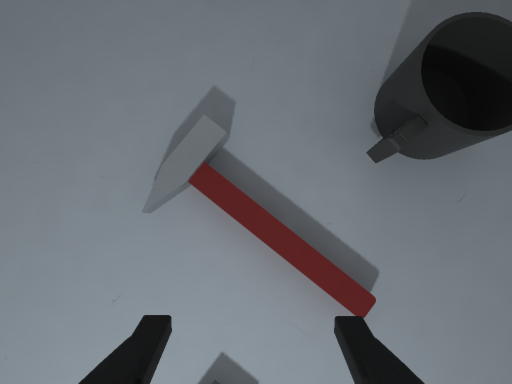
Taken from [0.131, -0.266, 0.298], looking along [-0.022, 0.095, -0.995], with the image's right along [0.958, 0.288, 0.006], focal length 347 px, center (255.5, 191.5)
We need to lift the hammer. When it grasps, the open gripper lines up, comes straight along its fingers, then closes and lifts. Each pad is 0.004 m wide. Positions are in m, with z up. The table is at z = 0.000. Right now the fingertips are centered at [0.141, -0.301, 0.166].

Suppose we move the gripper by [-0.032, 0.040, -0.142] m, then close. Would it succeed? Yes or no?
No

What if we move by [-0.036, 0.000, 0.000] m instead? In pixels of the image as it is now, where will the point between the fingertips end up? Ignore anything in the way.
[160, 295]

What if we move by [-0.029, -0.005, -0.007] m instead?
[178, 311]

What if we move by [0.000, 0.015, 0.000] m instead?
[264, 284]

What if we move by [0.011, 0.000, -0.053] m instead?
[273, 301]
